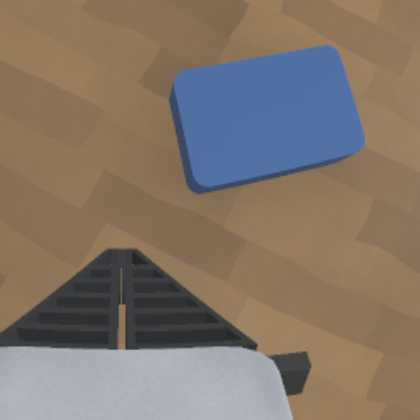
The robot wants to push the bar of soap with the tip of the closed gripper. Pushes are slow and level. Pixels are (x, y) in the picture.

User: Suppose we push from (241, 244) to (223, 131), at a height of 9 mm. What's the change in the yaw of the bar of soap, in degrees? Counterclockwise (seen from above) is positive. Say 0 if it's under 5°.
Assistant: -25
